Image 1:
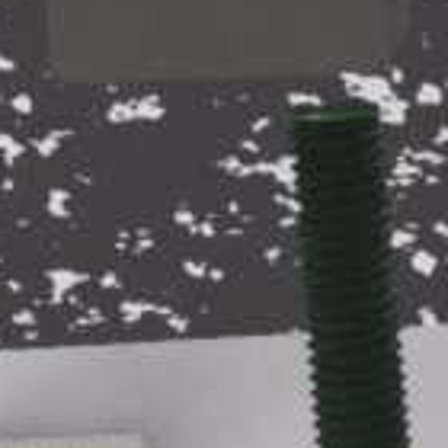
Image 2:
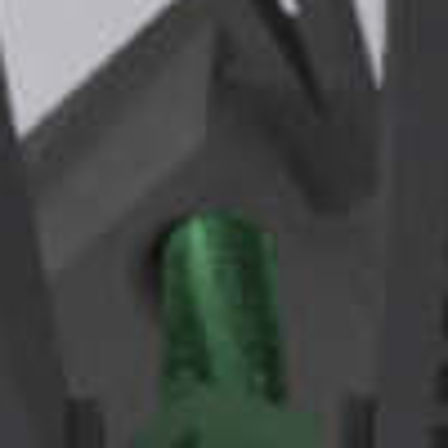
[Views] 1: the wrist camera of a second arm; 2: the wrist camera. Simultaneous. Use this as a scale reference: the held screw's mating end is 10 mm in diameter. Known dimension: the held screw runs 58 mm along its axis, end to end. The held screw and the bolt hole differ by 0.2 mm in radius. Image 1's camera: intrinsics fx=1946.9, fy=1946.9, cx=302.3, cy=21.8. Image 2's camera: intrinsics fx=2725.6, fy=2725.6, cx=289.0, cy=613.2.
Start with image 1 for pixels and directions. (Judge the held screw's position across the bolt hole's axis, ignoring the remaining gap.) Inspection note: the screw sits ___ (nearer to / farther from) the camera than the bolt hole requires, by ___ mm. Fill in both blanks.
Nearer to, 1.1 mm

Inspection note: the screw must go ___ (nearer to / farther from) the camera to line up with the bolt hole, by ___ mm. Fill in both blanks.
Farther from, 1.1 mm

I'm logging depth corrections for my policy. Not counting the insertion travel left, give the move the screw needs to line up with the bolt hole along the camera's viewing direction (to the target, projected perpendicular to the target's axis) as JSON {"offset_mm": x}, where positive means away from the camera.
{"offset_mm": 1.1}

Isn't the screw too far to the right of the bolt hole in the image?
Yes

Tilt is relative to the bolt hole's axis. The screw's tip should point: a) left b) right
b
